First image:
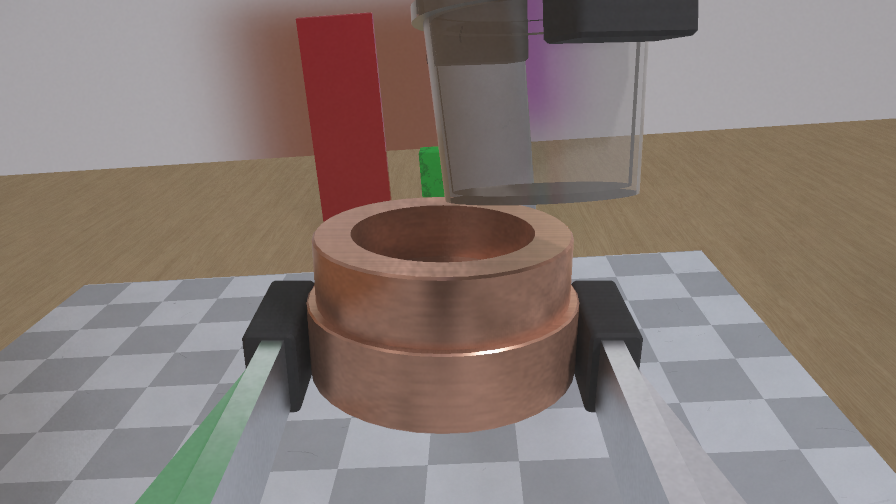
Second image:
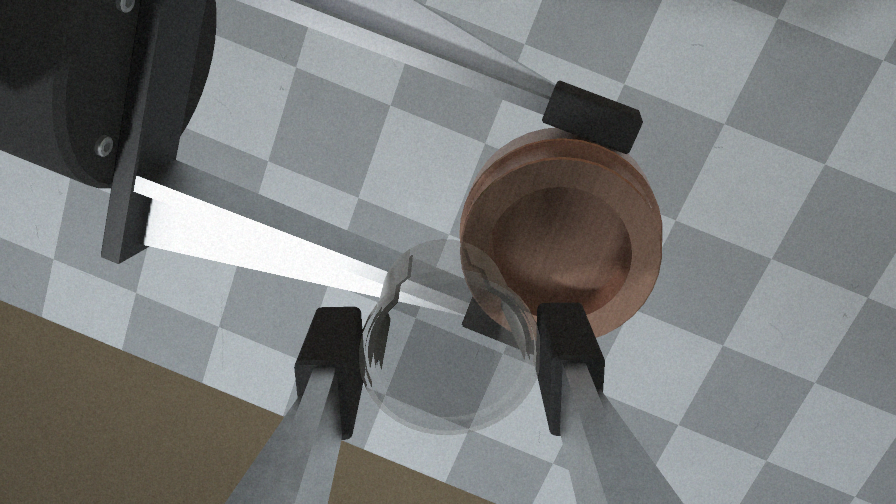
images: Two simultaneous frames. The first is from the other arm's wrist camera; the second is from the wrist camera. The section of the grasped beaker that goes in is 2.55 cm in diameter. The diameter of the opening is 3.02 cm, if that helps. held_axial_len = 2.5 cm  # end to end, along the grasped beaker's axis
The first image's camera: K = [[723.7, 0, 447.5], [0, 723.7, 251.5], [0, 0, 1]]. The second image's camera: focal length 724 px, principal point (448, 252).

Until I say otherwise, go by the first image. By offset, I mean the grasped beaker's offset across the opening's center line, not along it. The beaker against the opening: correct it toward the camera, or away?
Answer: away

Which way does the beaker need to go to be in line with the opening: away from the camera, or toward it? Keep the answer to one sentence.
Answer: It needs to go away from the camera.

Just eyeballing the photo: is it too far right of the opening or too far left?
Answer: It's too far right.

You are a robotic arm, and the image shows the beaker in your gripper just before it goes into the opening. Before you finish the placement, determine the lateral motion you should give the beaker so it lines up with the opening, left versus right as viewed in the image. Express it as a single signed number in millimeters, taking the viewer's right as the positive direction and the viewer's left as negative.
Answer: -14.3 mm

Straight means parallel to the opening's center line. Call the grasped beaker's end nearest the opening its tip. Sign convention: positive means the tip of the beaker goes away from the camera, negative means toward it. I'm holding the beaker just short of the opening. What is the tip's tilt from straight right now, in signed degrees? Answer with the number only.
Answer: -11
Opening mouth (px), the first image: (442, 230)
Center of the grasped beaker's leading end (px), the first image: (540, 195)
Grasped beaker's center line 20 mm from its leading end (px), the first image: (535, 40)
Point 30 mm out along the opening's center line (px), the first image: (442, 40)
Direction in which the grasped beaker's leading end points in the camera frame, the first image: [0.05, 0.99, 0.15]
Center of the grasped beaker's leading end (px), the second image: (443, 297)
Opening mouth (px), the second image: (558, 255)
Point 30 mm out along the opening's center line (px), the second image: (559, 317)
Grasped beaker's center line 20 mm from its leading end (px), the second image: (449, 344)
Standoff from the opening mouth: 11.2 mm
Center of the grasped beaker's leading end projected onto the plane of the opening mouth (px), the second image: (451, 276)
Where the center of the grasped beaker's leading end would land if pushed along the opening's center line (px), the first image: (537, 274)
